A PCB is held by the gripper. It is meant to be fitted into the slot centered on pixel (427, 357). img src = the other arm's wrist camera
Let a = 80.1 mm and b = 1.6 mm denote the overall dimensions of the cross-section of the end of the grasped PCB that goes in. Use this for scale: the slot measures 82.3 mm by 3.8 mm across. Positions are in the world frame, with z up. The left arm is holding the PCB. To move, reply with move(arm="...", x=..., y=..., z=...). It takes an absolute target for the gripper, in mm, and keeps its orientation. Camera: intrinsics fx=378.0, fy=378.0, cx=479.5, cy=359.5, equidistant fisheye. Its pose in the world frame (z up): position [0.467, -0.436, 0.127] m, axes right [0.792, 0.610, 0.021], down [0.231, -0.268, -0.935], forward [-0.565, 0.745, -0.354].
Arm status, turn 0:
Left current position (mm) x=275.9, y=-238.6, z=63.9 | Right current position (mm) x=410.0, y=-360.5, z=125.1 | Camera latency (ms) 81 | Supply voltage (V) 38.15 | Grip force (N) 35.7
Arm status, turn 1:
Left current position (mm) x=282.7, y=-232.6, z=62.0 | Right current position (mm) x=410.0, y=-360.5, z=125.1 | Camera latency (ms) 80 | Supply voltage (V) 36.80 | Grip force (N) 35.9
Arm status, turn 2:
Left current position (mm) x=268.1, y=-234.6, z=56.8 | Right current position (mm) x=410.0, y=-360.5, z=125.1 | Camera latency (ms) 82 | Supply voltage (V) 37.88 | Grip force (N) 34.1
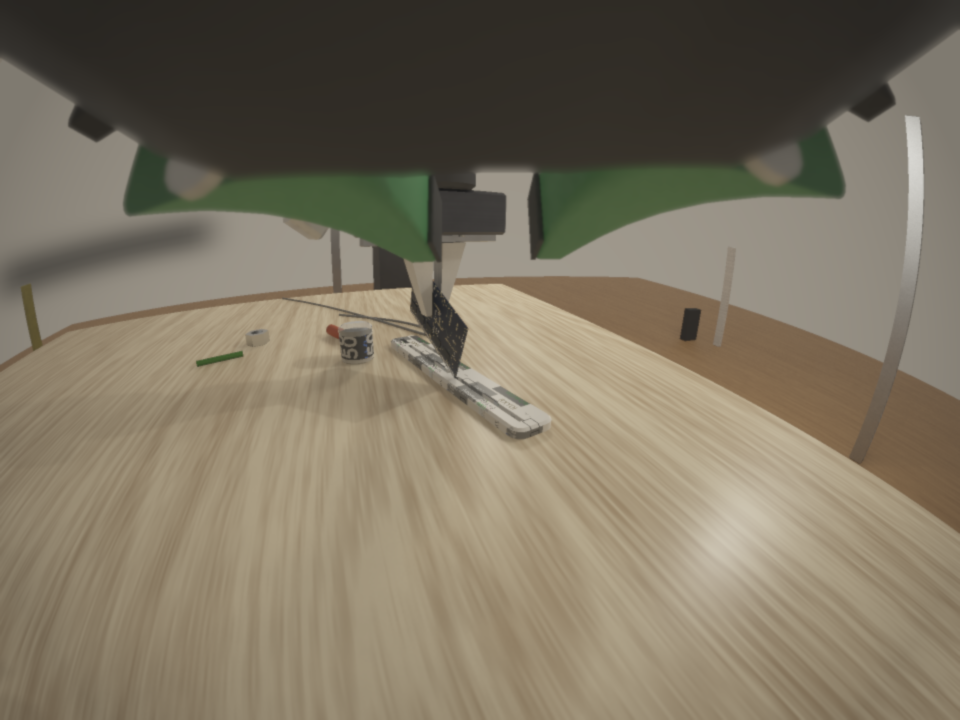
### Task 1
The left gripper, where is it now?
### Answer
x=268.1, y=-234.6, z=56.8

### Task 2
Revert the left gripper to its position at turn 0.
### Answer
move(arm="left", x=275.9, y=-238.6, z=63.9)
